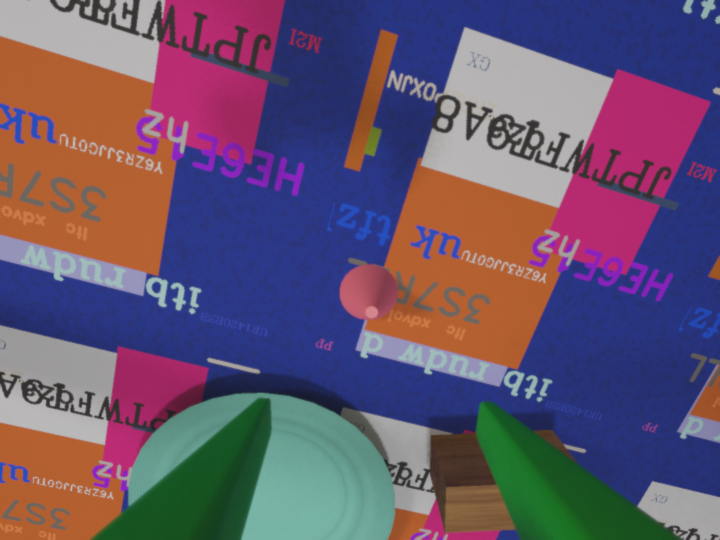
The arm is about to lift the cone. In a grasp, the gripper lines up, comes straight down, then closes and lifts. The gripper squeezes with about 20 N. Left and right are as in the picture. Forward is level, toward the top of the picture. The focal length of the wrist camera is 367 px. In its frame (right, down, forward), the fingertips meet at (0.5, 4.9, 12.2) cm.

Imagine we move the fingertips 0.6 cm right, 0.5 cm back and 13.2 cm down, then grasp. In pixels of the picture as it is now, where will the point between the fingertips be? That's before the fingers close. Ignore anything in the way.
(372, 298)

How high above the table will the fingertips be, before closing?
2.4 cm

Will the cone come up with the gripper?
Yes.

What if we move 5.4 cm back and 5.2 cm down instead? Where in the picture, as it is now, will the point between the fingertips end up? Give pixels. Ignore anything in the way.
(368, 442)
